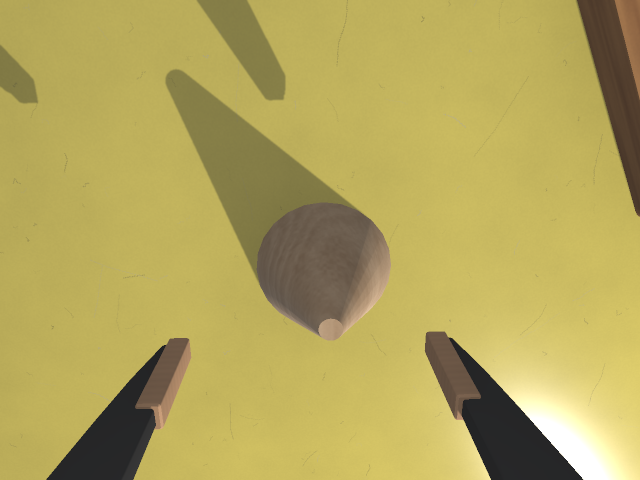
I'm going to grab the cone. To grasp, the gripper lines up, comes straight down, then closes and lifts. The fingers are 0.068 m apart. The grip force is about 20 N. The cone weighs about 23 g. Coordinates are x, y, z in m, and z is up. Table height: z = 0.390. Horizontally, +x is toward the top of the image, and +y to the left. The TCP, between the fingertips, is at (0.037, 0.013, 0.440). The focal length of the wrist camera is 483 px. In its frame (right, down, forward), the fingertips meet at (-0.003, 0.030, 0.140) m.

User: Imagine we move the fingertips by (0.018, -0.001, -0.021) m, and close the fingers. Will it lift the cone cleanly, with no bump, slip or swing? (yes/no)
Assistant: no

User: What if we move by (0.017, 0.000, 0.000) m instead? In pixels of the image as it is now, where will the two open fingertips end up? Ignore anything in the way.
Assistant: (185, 294) and (429, 288)

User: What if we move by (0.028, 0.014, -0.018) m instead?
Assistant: (148, 238) and (371, 233)

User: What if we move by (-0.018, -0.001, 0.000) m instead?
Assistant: (197, 401) and (422, 394)
